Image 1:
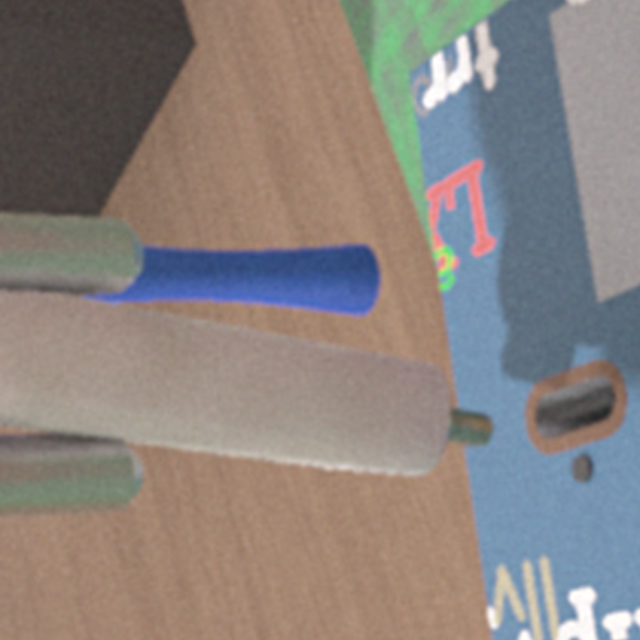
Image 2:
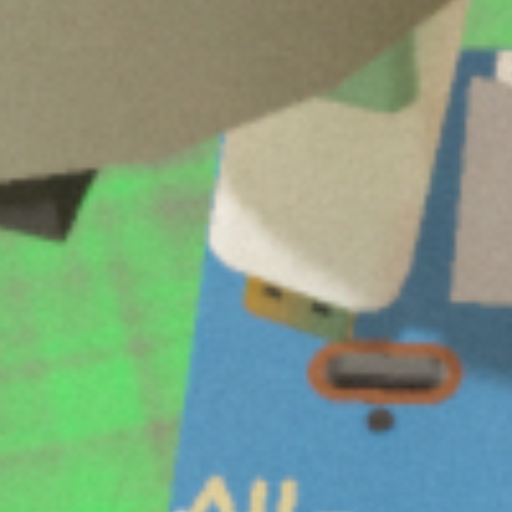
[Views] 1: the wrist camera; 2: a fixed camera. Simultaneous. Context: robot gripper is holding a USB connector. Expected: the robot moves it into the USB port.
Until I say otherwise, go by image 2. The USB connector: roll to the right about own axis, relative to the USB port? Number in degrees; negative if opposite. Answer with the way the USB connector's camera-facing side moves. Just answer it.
-14
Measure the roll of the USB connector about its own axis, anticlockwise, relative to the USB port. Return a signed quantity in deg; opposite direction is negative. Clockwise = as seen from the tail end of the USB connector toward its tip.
-14
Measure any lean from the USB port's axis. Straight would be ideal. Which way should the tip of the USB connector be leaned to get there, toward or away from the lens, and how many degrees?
Away from the lens, 3°
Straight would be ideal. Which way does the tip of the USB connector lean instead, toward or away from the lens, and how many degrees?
Toward the lens, 3°
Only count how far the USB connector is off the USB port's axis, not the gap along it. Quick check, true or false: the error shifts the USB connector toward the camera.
False
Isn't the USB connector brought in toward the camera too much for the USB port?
No
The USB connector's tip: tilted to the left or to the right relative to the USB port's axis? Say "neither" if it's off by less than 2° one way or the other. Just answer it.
Left
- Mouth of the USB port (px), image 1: (574, 408)
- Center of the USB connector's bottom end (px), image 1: (454, 428)
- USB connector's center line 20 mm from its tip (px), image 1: (240, 395)
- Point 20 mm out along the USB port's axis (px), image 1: (337, 411)
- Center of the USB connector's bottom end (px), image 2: (297, 318)
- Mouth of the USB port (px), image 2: (385, 372)
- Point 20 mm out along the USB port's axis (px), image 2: (368, 202)
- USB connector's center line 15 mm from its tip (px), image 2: (324, 177)
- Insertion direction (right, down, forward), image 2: [-0.03, 0.56, 0.82]
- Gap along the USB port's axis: 6 mm
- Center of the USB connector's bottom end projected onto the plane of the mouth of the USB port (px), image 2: (304, 371)
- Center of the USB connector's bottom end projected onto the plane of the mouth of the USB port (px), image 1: (524, 427)
